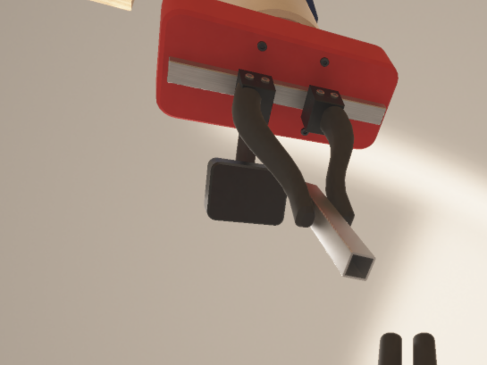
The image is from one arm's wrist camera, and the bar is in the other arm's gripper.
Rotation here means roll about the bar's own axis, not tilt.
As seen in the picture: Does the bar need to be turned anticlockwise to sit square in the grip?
yes

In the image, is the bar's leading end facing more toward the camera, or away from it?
toward

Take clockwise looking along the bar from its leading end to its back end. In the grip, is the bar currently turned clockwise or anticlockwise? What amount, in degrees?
clockwise, 9°

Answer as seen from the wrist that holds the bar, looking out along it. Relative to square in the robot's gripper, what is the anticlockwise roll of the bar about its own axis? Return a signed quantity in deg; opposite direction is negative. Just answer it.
9
